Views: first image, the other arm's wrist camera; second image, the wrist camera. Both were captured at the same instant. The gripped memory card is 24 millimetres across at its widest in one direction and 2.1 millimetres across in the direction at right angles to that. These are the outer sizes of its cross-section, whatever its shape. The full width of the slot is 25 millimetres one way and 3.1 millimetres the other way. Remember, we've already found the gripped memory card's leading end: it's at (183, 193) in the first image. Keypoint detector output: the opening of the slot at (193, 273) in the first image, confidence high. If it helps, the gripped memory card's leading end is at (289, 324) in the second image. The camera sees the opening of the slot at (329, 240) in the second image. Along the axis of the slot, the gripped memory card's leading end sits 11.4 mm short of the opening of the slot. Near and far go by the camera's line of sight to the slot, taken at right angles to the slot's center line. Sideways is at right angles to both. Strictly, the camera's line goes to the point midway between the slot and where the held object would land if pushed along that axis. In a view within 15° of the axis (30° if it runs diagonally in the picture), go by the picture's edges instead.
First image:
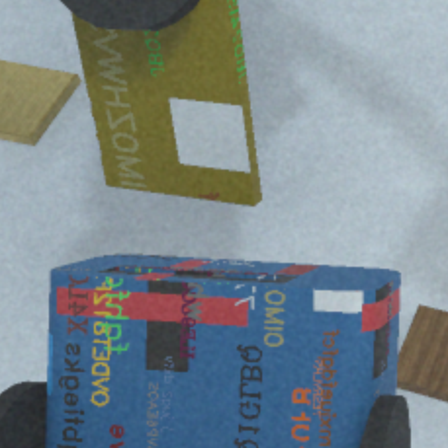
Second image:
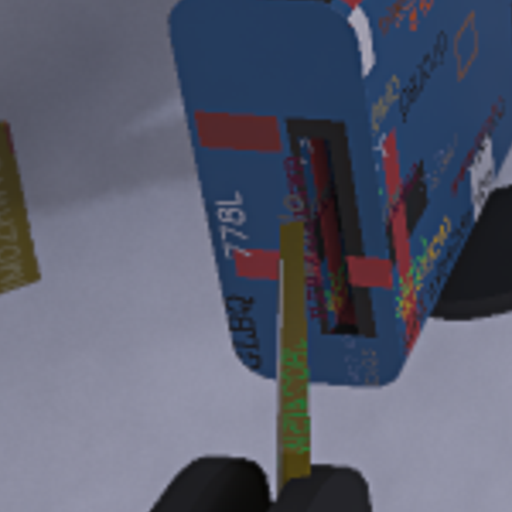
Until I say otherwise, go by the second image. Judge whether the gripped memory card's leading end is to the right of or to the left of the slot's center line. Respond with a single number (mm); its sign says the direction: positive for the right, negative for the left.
0.9

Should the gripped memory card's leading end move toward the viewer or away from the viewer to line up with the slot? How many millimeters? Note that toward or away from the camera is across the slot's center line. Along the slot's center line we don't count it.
Toward, 1.7 mm

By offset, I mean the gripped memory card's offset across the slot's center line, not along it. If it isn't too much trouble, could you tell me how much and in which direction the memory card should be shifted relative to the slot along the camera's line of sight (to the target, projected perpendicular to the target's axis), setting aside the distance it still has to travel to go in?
1.7 mm toward the camera

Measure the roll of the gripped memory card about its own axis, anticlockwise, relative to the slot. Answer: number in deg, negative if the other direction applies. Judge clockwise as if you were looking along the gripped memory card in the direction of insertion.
-9

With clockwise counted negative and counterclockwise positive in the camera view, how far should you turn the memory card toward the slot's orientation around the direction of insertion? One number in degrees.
+9°

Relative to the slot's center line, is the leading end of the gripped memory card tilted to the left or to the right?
Left

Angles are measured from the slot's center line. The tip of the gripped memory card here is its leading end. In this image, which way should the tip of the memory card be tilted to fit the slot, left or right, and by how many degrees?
Right, 19 degrees

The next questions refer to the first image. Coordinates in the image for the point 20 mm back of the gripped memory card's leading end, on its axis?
(161, 61)

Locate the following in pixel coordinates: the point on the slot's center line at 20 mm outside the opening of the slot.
(197, 134)

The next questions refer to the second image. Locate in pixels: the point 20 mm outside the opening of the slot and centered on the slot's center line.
(251, 366)

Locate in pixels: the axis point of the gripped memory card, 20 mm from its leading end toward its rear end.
(291, 463)

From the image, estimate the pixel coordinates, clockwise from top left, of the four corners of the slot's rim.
(298, 137), (328, 139), (358, 336), (330, 333)

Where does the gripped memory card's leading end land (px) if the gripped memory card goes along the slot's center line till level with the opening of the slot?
(331, 254)

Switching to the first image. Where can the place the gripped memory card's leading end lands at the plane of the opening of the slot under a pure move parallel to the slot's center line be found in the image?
(181, 272)

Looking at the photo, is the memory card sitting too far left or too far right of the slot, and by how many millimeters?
Too far left, 1.7 mm

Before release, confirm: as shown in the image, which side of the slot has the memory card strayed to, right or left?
Left

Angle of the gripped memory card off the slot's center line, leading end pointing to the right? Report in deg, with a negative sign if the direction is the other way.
9
